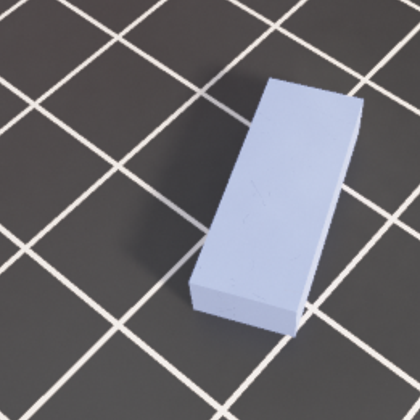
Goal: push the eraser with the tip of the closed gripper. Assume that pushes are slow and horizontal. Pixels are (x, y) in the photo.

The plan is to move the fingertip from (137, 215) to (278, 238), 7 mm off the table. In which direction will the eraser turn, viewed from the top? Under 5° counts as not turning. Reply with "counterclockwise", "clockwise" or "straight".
counterclockwise

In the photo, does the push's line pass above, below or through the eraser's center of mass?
Below it

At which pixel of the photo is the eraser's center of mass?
(281, 200)

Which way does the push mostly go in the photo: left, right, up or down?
right
